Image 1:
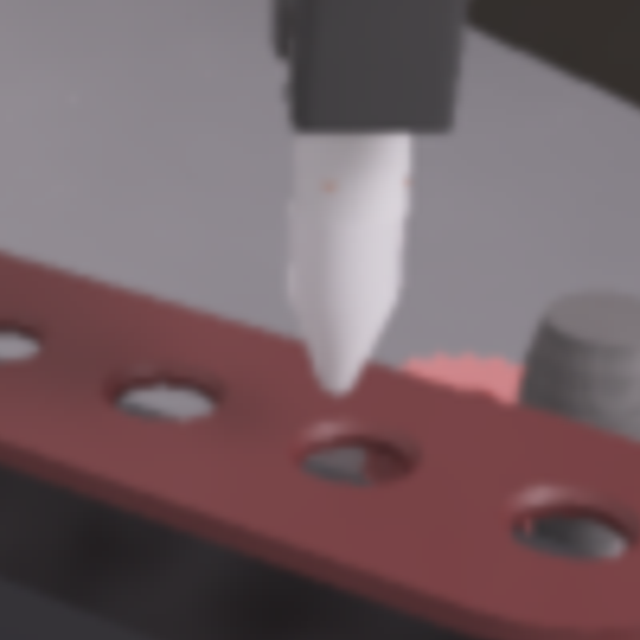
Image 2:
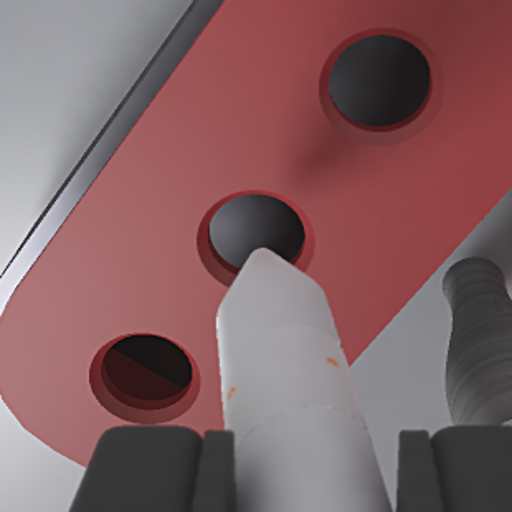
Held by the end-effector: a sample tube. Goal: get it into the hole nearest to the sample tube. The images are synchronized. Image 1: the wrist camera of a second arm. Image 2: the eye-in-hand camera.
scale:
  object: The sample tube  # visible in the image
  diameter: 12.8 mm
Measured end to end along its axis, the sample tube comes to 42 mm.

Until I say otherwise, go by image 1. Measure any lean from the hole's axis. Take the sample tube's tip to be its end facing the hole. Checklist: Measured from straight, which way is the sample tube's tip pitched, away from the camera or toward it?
The tip is pitched 10° toward the camera.
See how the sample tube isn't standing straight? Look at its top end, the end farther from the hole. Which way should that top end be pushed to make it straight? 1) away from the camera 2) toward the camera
2
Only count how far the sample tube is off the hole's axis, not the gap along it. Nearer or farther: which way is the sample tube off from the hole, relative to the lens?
Farther
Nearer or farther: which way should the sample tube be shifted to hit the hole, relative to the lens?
Nearer
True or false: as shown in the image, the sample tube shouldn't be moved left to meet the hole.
True
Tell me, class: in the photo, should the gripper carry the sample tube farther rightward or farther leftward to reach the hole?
It should carry it farther rightward.
